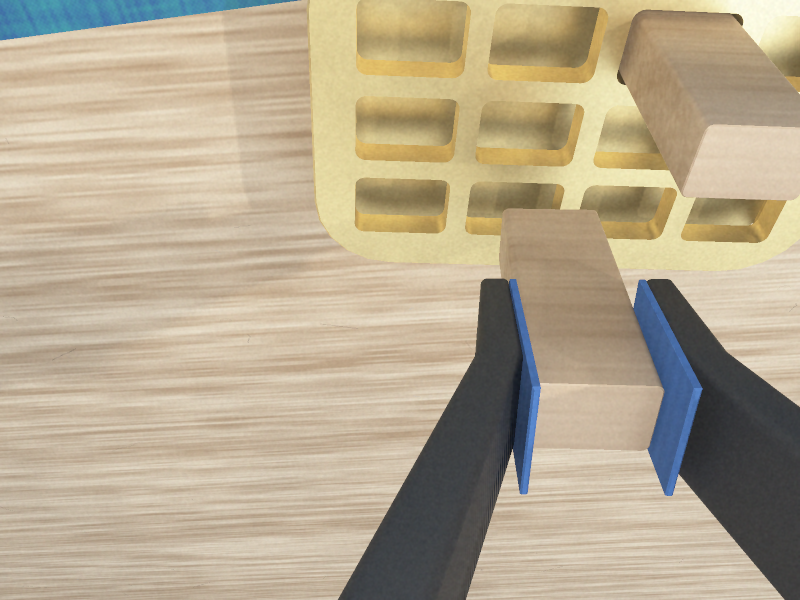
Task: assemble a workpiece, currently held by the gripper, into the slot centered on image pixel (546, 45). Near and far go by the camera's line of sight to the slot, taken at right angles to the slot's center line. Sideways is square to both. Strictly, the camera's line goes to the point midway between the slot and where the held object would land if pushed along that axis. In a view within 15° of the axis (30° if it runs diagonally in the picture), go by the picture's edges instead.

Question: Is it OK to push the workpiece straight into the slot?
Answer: Not yet. Swing the workpiece's tail end 10° away from the viewer, pivoting on its tip. Turn it 3° clockwise, as seen from its tail end. Shift the workpiece 9.5 mm to the right and 29.3 mm toward the viewer. Then guide it straight in.
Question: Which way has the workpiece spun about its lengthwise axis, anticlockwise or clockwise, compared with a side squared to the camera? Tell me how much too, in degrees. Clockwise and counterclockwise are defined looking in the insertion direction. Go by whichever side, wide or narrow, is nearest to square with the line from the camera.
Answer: Clockwise, 18°
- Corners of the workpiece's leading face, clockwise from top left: (502, 207), (598, 209), (589, 264), (498, 262)
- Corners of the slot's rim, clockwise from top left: (496, 2), (611, 7), (591, 83), (486, 79)
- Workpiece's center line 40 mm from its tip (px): (581, 379)
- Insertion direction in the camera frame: [-0.01, -0.69, 0.72]
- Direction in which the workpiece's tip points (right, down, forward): [0.05, -0.57, 0.82]
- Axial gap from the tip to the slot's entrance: 14.6 mm
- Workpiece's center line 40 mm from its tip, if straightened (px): (591, 409)
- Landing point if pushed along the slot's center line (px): (535, 191)
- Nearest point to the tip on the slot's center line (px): (561, 85)
